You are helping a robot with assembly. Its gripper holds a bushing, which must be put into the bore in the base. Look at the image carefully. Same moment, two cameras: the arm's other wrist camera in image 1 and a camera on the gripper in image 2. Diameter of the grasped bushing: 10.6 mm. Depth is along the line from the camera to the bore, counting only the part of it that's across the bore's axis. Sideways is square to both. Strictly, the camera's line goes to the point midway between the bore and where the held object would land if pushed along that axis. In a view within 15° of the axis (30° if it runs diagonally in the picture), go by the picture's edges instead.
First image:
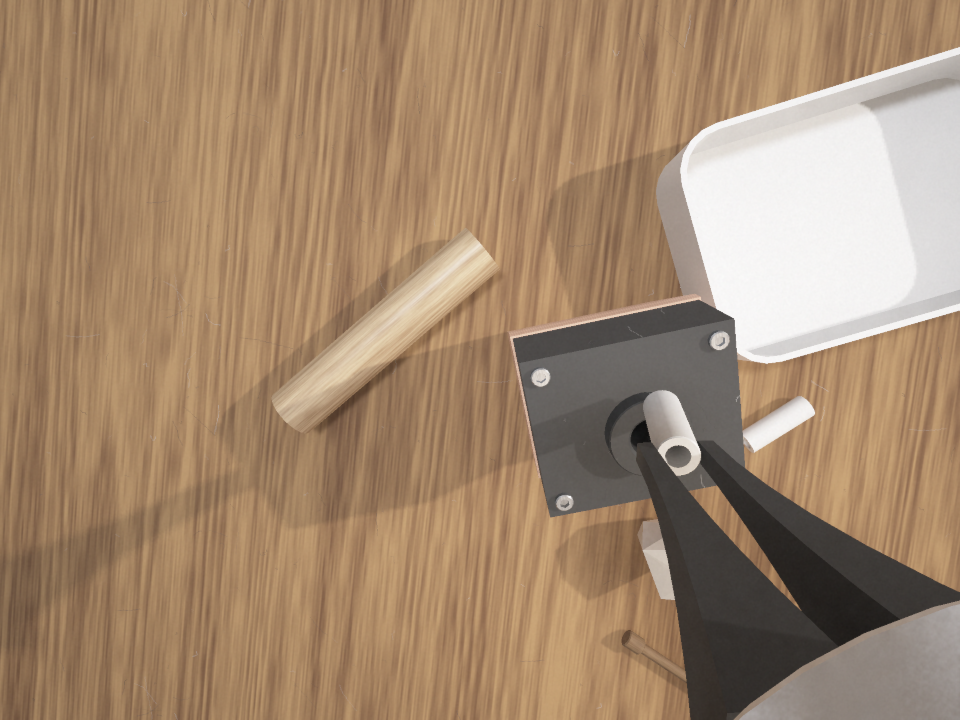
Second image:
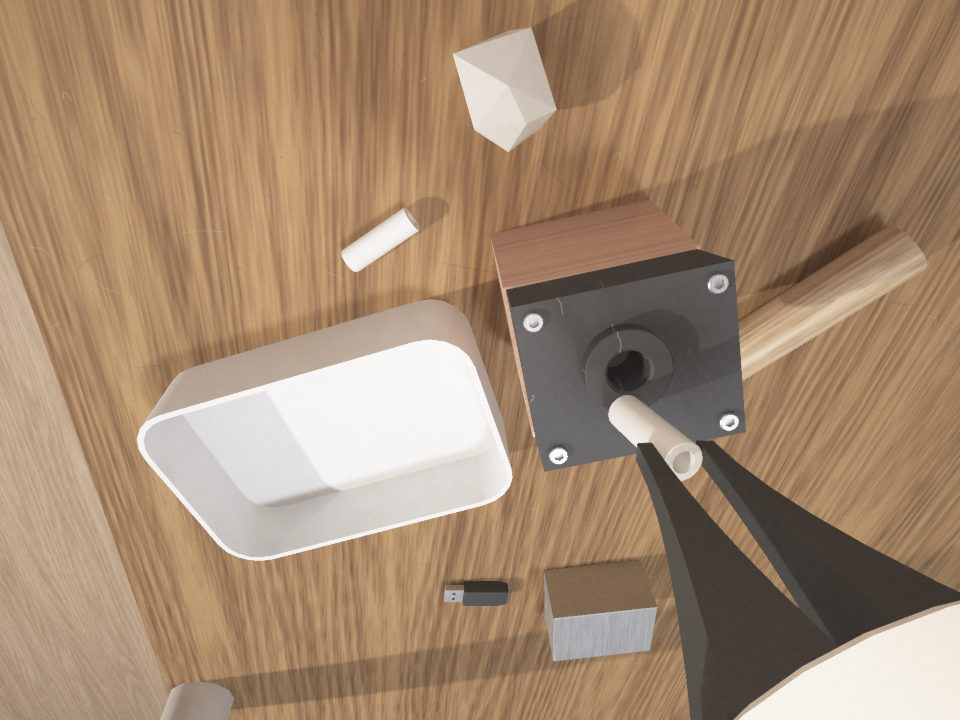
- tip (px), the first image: x=661, y=407
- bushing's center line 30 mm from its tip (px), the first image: x=677, y=453
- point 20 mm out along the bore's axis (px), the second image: x=650, y=397
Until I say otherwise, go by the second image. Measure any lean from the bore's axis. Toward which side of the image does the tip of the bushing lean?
Left
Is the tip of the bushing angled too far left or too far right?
Too far left
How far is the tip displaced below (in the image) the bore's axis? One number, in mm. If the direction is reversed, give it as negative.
12
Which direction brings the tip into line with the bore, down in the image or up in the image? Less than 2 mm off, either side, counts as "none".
up
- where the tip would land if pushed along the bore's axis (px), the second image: x=623, y=408
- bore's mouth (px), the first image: x=652, y=439
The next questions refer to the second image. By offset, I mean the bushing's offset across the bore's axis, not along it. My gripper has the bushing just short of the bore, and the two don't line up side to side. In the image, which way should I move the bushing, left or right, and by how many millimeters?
Right, 1 mm
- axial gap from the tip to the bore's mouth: 2 mm
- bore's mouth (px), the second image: x=629, y=372
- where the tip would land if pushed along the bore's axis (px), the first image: x=659, y=404
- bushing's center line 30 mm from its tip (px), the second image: x=680, y=459
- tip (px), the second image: x=625, y=411
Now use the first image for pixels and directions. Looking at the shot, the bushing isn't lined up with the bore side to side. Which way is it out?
Right
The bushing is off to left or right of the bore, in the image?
Right
